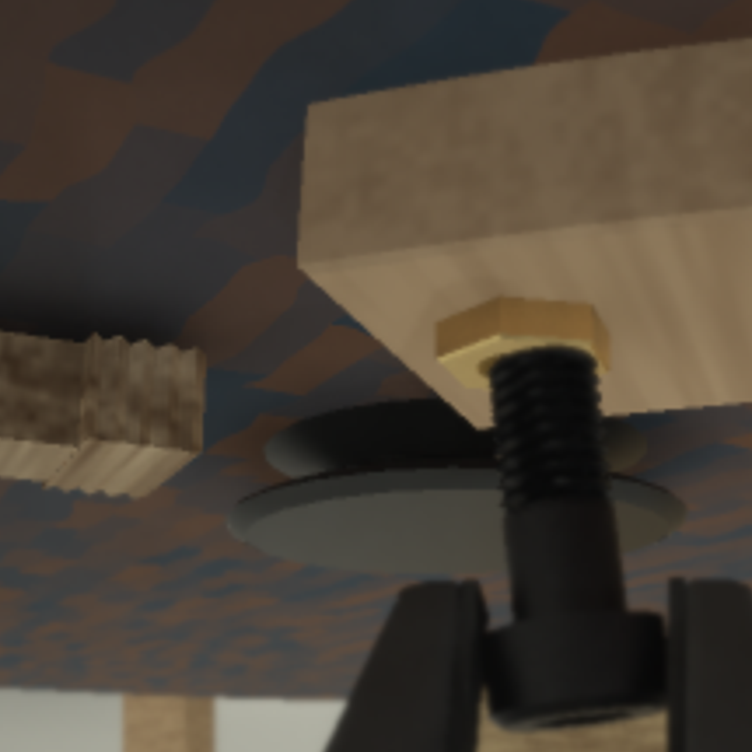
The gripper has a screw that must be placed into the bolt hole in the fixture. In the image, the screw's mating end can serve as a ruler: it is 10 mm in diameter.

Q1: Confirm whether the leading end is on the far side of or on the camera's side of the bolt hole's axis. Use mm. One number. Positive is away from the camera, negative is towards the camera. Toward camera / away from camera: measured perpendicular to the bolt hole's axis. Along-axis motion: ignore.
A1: -29.1
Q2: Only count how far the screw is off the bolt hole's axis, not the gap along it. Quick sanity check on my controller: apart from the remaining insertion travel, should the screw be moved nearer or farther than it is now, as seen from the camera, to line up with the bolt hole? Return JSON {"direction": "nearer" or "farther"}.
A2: {"direction": "farther"}
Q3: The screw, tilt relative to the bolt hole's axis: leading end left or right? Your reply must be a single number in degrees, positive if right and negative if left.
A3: -4.2
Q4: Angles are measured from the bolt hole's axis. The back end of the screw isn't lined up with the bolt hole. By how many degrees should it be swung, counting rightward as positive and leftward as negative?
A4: -4.2°
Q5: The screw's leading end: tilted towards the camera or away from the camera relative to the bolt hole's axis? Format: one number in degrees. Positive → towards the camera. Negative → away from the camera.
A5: -2.8
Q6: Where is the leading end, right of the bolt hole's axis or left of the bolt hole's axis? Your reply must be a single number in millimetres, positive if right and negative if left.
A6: +1.7
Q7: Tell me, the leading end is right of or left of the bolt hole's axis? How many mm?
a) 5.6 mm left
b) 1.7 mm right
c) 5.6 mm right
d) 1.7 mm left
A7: b
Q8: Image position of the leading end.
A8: (542, 365)
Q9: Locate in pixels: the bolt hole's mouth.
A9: (525, 367)
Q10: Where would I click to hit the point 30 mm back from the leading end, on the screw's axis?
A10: (581, 706)
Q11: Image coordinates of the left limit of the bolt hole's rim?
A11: (476, 369)
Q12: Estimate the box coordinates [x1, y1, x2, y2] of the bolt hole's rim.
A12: [476, 351, 573, 382]
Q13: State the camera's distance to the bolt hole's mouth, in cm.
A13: 14.2 cm
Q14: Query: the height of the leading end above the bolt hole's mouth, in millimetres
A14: 9.8 mm
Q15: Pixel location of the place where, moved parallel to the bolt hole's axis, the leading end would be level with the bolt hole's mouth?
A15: (540, 263)
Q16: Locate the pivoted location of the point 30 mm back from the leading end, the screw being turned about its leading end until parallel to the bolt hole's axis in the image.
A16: (554, 709)
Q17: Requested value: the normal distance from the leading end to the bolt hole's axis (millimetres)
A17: 29.1 mm
